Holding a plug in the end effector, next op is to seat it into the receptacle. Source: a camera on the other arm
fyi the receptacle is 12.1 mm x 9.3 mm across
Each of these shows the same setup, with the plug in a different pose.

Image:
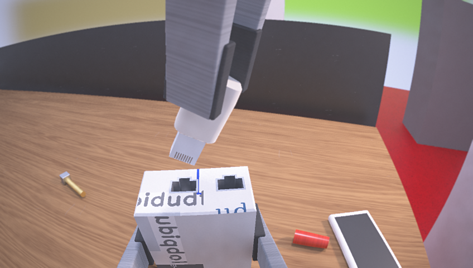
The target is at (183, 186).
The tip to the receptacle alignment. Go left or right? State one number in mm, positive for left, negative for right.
1.6

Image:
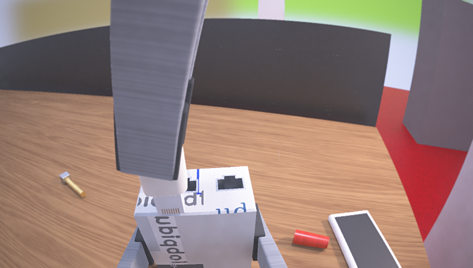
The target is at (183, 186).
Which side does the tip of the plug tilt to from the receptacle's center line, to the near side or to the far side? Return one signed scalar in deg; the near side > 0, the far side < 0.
0
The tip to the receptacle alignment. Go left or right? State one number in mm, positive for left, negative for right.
-7.7

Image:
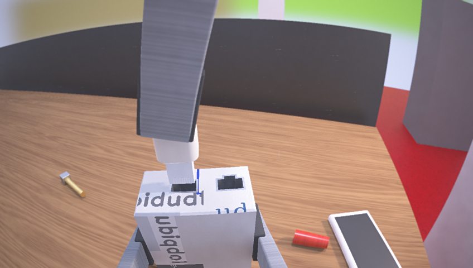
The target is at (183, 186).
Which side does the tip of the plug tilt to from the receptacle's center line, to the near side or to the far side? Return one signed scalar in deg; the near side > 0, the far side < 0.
0
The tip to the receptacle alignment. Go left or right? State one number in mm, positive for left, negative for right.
0.0

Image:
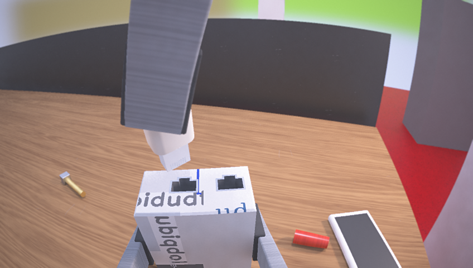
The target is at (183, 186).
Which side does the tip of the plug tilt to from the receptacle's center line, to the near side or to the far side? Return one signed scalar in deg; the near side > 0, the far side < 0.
-13
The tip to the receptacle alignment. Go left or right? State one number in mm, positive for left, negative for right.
-1.7

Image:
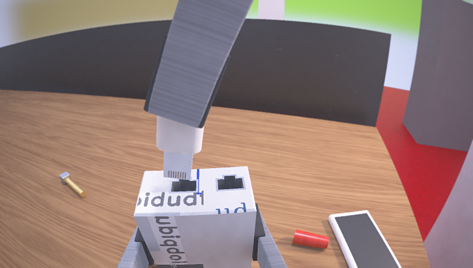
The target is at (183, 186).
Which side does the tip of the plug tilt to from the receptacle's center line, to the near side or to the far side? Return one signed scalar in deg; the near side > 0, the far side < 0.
4
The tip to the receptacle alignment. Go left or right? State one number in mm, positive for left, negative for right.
-1.8

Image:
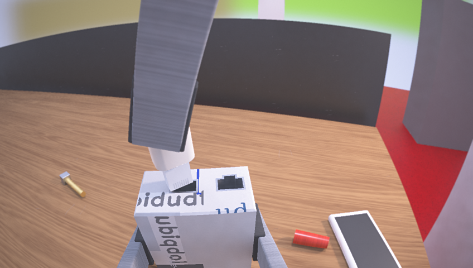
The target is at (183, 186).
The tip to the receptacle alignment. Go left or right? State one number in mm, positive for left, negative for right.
-1.7

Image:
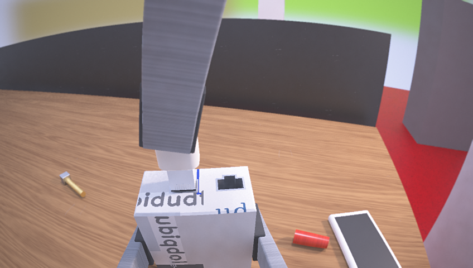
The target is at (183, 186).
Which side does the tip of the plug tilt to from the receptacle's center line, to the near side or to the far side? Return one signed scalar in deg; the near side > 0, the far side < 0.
0
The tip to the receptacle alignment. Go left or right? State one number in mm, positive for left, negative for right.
0.0

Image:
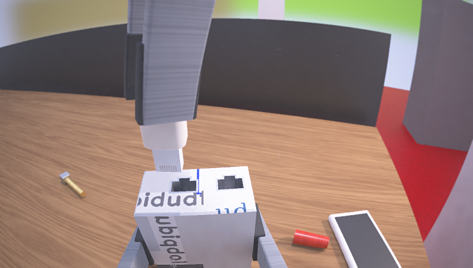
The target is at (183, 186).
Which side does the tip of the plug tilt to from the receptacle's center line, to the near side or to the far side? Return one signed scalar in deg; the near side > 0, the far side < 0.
-1
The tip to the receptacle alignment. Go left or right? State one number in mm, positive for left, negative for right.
-4.7
